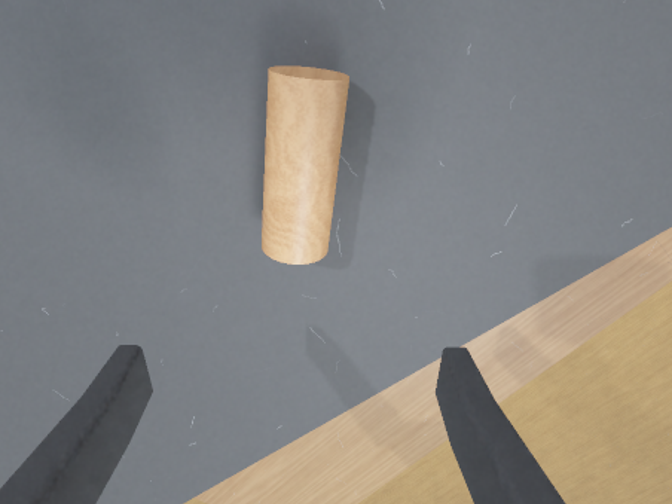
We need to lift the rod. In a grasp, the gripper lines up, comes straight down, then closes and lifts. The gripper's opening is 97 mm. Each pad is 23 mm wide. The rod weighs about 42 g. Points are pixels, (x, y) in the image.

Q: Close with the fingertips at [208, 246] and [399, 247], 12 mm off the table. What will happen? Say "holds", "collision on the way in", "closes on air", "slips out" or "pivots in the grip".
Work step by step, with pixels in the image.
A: Way in: clear.
The fingers overlap it by 21 mm from their tips.
Width at the pads: 32 mm
Once gripped, the pads press on it head-on.
Weight: about 42 g
Center of mass: [301, 168], 39 mm horizontally from the middle of where it's gripped
The pads can hold that.
Answer: holds
